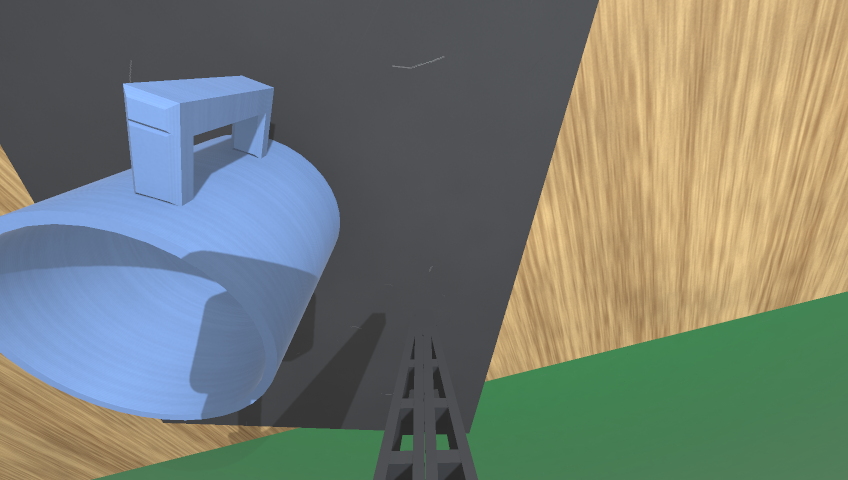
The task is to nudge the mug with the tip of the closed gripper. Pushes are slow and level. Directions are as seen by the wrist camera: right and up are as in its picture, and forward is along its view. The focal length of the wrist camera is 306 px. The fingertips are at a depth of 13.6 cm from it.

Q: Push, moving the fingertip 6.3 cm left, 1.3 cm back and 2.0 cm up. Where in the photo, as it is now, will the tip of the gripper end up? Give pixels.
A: [266, 275]

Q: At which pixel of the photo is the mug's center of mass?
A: [226, 238]

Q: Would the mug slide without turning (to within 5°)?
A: Yes
